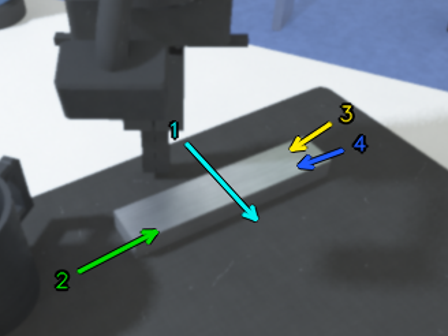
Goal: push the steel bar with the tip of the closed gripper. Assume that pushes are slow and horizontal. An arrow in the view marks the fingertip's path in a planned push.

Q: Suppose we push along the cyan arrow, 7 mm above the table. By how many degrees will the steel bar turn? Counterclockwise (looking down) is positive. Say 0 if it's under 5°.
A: -30
